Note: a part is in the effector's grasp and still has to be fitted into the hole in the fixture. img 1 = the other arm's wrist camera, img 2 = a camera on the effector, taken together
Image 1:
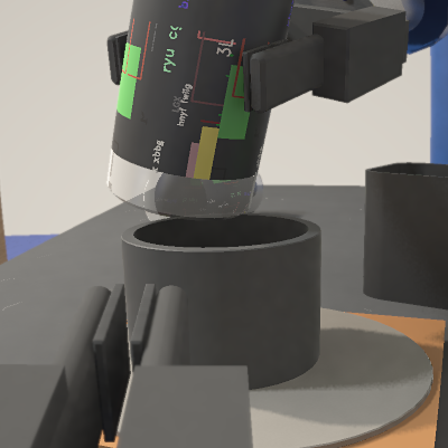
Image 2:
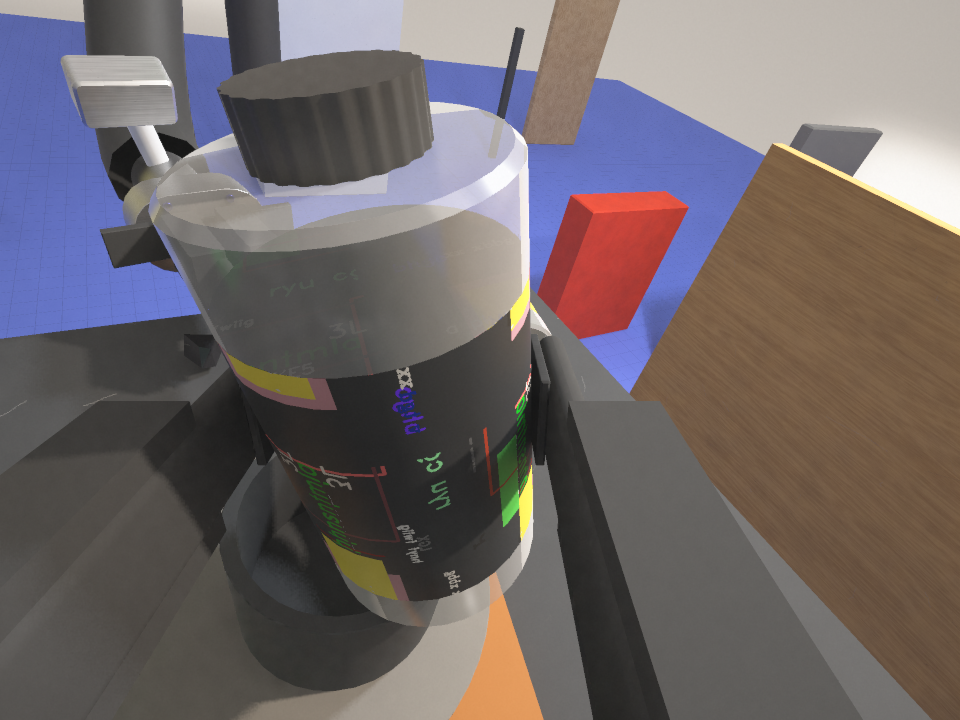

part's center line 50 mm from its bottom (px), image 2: [410, 424]
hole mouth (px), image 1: [220, 228]
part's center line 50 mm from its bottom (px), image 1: [198, 83]

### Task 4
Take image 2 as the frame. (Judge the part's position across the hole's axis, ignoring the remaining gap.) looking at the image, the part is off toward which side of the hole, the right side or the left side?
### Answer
the right side
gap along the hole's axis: 11.2 mm

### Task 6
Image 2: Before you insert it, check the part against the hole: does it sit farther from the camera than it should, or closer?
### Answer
Closer
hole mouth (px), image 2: [347, 510]
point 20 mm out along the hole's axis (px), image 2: [349, 477]
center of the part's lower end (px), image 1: [178, 194]
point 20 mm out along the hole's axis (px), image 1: [219, 179]
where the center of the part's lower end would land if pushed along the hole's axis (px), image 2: [430, 544]
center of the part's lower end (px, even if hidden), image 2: [435, 527]

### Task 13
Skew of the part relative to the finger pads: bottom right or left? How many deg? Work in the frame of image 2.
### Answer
right, 5°
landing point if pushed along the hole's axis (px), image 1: [179, 219]

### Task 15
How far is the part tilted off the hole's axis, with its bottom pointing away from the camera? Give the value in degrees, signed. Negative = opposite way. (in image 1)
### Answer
+11

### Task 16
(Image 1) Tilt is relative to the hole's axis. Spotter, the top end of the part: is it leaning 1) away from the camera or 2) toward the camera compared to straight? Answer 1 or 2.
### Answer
2

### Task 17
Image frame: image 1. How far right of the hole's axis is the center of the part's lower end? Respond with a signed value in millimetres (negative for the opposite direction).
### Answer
-17.1

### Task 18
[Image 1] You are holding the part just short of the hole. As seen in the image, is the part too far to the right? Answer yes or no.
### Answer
No
